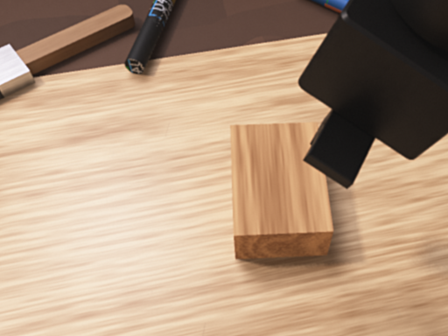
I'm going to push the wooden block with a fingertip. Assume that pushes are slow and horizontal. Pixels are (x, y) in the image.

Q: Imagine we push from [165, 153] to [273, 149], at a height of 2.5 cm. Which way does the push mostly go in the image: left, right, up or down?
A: right

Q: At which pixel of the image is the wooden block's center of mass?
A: [277, 188]

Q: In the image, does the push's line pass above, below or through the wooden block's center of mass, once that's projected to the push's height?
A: Above it

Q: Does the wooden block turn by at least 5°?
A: Yes
